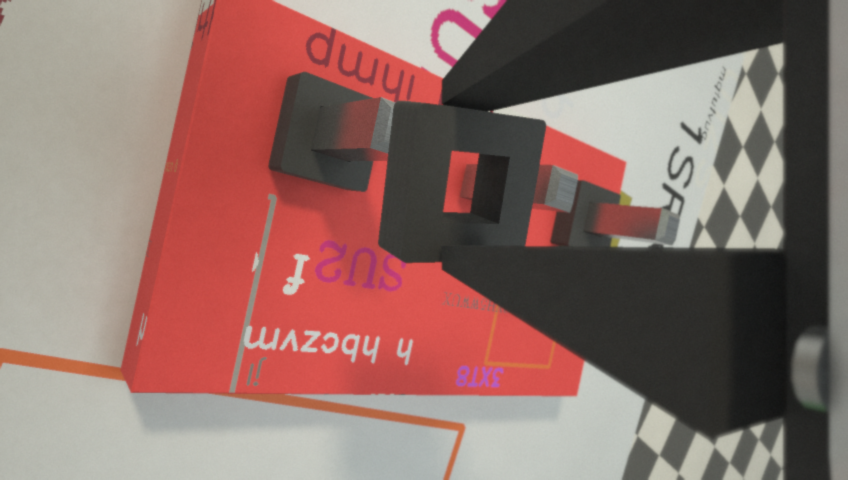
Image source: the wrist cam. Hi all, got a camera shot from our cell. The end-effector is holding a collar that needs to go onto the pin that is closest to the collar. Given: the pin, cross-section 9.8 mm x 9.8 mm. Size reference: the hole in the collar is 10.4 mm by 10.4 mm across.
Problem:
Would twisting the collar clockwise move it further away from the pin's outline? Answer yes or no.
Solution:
No

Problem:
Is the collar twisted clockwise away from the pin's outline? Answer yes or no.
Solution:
No

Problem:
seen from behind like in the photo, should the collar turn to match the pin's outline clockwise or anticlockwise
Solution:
clockwise

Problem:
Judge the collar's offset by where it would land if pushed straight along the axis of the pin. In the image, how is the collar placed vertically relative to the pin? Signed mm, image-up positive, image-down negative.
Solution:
-8.8 mm

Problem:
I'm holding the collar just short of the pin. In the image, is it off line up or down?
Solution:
down

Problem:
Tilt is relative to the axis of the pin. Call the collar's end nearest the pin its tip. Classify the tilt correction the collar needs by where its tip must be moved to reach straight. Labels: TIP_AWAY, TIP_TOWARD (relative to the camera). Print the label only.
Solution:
TIP_TOWARD

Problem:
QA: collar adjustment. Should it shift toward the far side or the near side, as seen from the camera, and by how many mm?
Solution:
Far side, 4.5 mm

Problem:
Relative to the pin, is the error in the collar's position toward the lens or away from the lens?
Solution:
Toward the lens

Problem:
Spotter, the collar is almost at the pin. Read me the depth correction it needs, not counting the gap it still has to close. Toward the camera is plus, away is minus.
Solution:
-4.5 mm

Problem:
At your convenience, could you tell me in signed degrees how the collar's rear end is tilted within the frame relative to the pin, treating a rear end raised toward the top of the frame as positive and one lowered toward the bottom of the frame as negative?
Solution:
-7°
